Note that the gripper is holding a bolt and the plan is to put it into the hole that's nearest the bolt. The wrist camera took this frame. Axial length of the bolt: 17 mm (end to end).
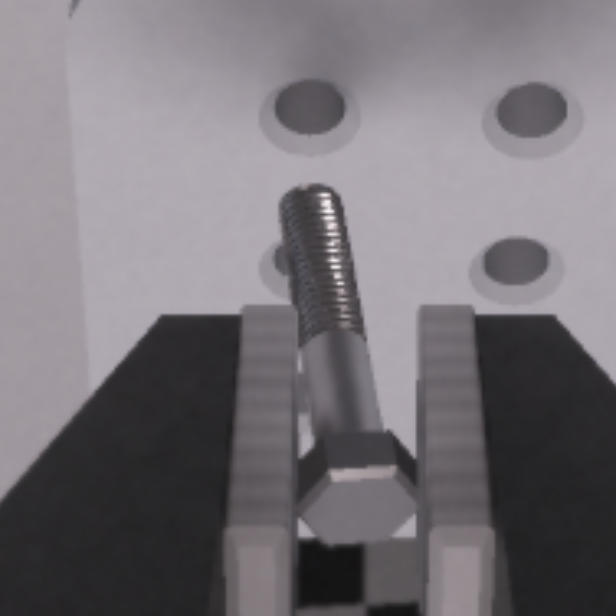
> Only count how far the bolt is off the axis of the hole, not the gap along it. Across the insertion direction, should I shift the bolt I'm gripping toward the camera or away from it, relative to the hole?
I should shift it toward the camera.
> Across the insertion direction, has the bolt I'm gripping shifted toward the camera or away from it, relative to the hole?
It has shifted away from the camera.
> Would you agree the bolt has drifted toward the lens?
No
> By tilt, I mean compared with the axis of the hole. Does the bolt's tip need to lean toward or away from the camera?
It needs to lean away from the camera.
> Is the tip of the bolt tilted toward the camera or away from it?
toward
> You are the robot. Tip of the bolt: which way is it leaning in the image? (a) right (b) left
b
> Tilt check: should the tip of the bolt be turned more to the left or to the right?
right
